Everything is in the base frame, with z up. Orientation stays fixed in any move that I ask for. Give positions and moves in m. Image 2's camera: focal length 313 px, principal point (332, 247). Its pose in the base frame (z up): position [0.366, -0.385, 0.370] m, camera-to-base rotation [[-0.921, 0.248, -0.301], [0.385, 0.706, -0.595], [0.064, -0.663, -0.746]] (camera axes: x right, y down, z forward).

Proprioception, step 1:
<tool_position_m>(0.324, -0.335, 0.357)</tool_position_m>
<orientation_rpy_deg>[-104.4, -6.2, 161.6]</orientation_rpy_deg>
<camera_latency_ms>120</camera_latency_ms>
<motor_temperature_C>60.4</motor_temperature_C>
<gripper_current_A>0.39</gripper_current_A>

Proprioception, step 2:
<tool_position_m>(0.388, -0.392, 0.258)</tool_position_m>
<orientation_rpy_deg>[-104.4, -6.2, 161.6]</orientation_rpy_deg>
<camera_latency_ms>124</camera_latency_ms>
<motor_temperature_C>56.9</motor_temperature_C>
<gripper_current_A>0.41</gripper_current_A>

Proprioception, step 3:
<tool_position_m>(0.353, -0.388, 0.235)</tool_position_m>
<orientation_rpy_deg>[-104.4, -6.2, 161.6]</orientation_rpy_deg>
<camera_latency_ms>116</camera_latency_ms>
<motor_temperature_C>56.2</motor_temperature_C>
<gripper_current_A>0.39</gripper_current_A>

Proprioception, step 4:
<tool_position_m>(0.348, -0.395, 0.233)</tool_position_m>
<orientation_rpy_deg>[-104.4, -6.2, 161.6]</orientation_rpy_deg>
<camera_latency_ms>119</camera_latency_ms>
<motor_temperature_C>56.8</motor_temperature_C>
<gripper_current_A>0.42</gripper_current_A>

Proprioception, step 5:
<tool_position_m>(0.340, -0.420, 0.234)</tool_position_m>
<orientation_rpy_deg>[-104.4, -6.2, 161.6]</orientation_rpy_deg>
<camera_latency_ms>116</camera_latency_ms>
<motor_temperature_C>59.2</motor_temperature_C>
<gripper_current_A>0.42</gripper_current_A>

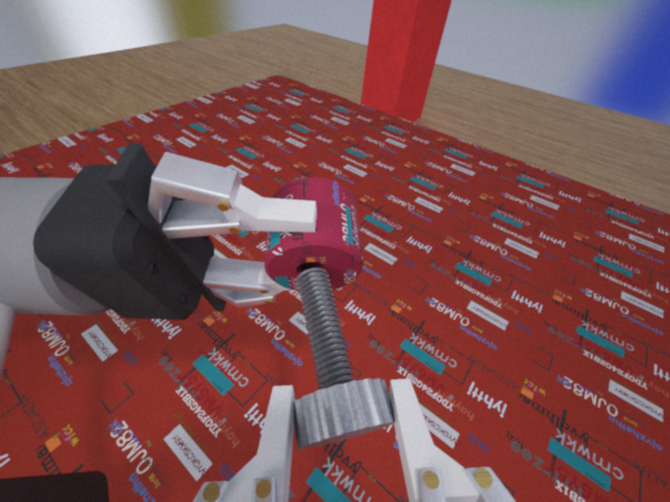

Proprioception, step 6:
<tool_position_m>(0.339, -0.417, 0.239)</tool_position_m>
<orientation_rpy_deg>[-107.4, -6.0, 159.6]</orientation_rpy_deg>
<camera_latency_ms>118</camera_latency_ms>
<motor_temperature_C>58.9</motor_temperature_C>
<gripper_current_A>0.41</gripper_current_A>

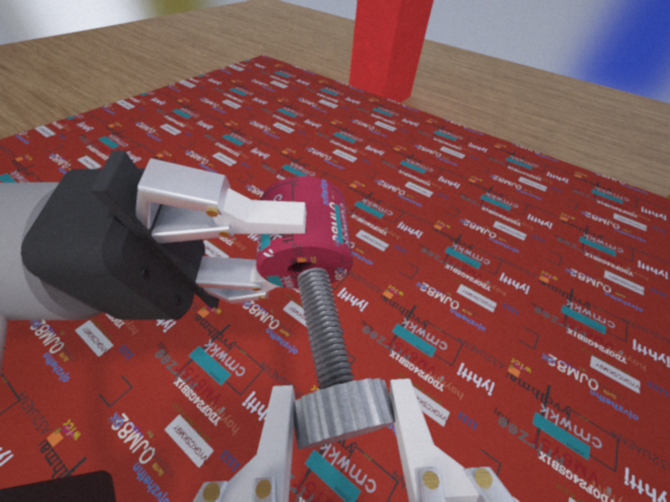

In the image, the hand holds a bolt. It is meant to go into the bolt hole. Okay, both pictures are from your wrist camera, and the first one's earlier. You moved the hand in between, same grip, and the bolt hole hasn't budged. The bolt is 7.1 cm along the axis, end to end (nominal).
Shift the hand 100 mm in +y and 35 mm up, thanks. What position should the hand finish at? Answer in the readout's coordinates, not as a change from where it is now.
(0.339, -0.317, 0.274)
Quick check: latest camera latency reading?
118 ms
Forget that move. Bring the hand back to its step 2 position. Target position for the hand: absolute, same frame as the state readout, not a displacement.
(0.388, -0.392, 0.258)
